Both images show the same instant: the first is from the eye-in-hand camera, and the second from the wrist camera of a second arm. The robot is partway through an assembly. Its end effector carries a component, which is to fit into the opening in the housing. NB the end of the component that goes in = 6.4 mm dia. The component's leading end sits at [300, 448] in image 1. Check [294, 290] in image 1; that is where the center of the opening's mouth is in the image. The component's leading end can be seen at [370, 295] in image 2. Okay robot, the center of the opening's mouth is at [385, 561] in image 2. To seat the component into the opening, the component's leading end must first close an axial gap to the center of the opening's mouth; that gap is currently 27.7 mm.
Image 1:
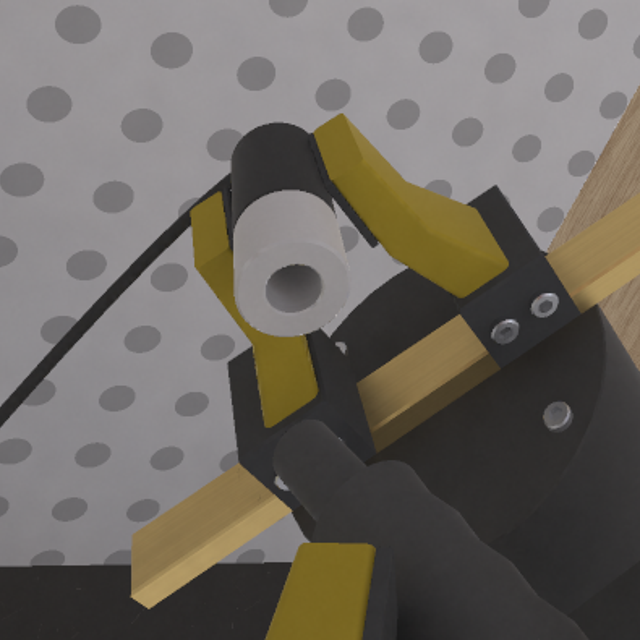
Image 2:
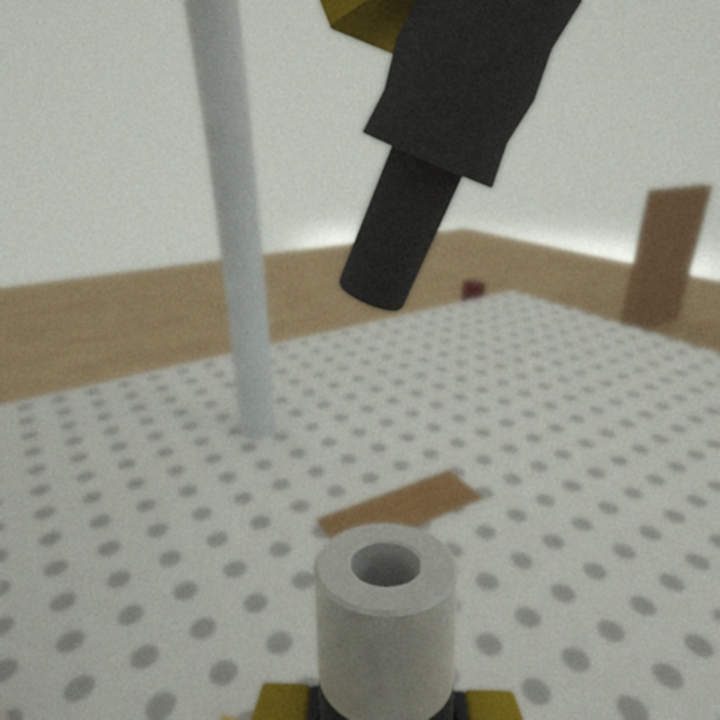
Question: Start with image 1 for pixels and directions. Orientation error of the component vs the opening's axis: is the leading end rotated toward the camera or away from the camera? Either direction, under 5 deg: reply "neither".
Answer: neither
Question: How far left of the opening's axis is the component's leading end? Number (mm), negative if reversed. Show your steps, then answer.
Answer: Leading end at [300, 448], opening at [294, 290]
Gap along the axis ≈ 27.7 mm
Pushed straight in, it lands at [282, 291]
Its miss has a component of 11.8 px left
Scale that way ≈ 7.93 px/mm
Offset = 11.8 / 7.93 = 1.5 mm
Answer: +1.5
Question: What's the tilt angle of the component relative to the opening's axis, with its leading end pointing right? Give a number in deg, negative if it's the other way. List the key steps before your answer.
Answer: Leading end at [300, 448]
20 mm back along its center line: [416, 575]
If it were straight, that would be at [322, 631]
The difference has a component of 102.1 px right
At about 12.56 px/mm, that's 102.1 / 12.56 = 8.1 mm
Its tail end leans asin(8.1 / 20) = 24° that way, so its leading end points left
Answer: -24
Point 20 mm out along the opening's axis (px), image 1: [308, 393]
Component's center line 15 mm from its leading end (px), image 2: [440, 130]
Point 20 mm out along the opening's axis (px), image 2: [384, 378]
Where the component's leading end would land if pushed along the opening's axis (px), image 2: [372, 556]
